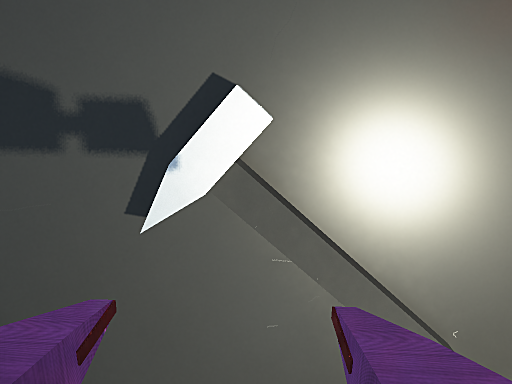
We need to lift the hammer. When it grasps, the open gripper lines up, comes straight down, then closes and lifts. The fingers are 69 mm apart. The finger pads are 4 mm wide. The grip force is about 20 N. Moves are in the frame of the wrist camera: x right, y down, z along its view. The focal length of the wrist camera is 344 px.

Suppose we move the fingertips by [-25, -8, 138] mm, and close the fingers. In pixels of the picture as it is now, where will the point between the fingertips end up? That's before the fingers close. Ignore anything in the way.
[206, 233]

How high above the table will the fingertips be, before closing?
14 mm

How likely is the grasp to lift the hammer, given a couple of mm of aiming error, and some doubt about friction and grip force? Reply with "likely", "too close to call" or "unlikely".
unlikely
